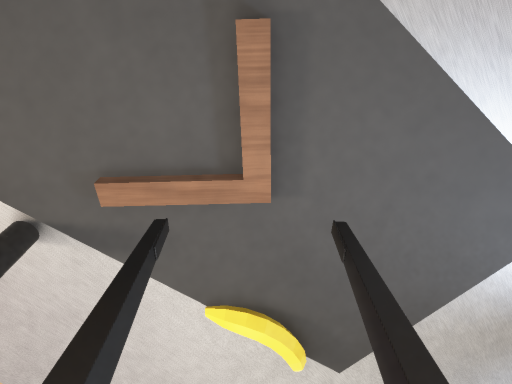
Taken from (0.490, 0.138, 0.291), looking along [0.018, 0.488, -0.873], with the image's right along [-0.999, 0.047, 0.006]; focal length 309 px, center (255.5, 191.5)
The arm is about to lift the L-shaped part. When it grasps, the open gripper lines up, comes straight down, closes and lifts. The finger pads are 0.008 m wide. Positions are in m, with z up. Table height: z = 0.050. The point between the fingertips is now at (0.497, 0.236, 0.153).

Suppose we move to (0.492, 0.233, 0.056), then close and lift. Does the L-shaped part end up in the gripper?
Yes

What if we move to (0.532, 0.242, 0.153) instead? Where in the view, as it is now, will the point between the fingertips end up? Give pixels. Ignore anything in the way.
(187, 235)

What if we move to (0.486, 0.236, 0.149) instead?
(270, 220)

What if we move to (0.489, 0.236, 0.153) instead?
(264, 224)

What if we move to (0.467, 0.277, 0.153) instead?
(303, 277)
